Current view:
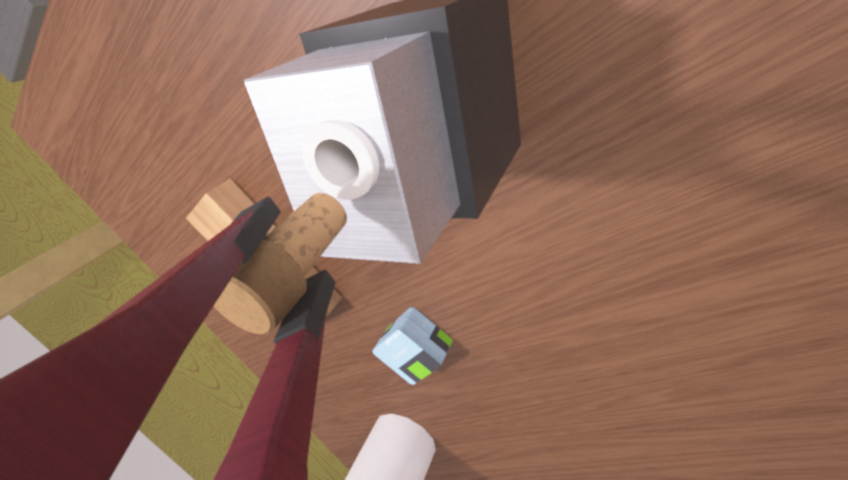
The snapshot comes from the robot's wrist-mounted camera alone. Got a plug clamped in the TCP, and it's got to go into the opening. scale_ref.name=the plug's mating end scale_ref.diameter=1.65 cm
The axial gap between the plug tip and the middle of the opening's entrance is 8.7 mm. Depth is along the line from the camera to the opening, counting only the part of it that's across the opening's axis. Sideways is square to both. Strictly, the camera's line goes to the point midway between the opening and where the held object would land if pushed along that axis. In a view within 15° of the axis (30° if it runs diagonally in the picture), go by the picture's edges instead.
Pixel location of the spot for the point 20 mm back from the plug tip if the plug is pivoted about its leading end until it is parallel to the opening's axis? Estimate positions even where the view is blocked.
[292, 243]
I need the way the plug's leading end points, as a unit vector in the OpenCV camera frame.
[0.40, -0.61, 0.68]
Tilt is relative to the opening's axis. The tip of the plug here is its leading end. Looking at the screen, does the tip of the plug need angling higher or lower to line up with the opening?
Lower
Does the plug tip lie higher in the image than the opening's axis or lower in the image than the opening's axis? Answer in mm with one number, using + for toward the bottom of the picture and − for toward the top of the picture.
10
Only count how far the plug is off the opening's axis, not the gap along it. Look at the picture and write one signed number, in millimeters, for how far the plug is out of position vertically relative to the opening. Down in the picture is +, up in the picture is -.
+10 mm
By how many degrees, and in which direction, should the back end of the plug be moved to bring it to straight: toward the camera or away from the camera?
5°, toward the camera
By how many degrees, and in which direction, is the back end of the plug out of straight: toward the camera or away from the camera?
5°, away from the camera
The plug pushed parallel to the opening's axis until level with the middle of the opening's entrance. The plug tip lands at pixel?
[341, 198]
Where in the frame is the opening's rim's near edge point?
[351, 150]
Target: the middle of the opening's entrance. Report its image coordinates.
[336, 163]
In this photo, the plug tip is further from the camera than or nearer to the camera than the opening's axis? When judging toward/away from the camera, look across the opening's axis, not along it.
Further
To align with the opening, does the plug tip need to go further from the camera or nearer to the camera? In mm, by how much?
9 mm nearer
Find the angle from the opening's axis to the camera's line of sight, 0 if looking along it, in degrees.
42
